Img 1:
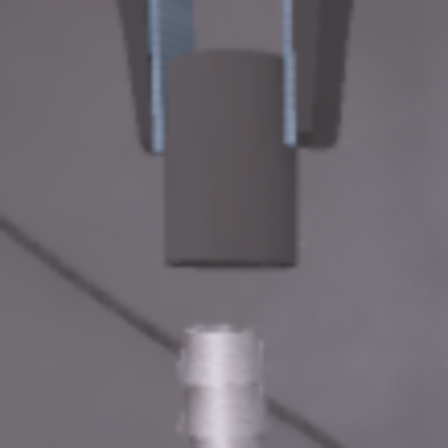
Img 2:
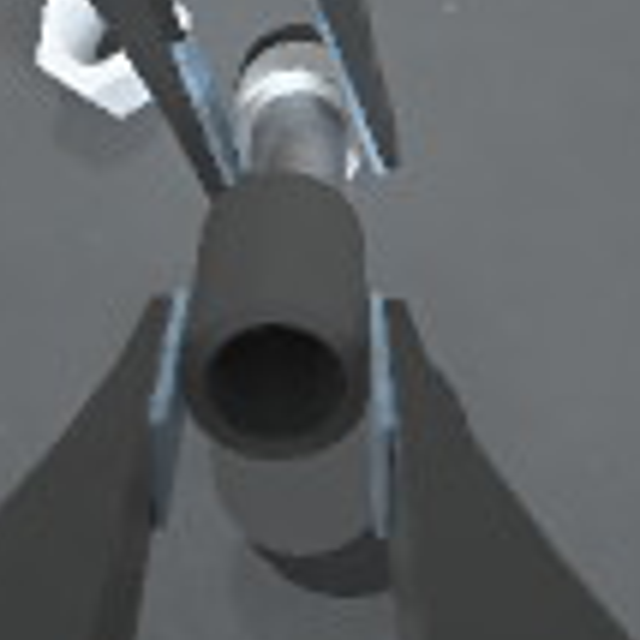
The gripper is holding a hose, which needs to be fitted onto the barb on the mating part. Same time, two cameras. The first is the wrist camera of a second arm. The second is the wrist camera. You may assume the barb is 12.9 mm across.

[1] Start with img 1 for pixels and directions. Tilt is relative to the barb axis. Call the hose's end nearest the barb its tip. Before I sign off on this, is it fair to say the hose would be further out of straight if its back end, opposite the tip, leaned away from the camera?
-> Yes
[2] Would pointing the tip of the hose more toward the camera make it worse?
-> Yes
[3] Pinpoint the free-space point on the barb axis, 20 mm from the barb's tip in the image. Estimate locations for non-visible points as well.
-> x=215, y=182
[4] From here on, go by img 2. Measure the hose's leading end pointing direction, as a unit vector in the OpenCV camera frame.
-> [0.02, -0.44, 0.90]
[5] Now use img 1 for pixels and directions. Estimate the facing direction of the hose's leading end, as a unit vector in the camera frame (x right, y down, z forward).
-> [-0.02, 1.00, 0.00]
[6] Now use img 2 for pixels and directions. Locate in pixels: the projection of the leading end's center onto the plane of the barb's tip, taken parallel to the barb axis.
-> x=283, y=213
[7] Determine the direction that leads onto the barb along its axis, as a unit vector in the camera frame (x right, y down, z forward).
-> [0.01, -0.33, 0.94]
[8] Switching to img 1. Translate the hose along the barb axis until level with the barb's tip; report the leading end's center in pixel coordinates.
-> x=232, y=329
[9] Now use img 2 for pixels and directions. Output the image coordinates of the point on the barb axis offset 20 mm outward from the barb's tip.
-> x=296, y=284
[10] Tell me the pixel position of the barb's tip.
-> x=297, y=213
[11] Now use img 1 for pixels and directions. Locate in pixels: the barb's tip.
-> x=221, y=328
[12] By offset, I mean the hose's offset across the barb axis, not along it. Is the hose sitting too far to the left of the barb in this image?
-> No
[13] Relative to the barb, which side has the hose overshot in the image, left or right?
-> Right
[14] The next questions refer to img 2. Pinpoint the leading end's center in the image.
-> x=282, y=241
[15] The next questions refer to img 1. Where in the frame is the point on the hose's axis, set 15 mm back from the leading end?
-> x=231, y=155
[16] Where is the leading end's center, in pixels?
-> x=230, y=265
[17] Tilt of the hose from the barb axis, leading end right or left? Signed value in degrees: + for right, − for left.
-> -3
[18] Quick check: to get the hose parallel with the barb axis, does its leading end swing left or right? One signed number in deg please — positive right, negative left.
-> 3
